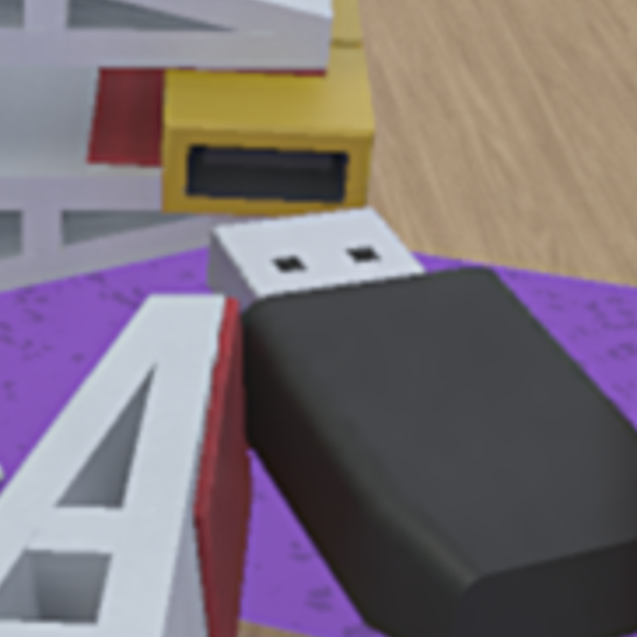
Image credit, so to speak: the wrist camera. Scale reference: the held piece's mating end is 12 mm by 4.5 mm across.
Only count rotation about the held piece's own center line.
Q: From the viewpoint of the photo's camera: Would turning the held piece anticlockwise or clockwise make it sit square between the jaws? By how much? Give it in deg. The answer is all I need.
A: Anticlockwise, 8.6°
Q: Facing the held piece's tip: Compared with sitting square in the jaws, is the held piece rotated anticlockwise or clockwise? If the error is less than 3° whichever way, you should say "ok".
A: Anticlockwise
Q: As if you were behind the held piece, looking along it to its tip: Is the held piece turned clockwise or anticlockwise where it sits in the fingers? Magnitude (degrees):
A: Clockwise, 8.6°
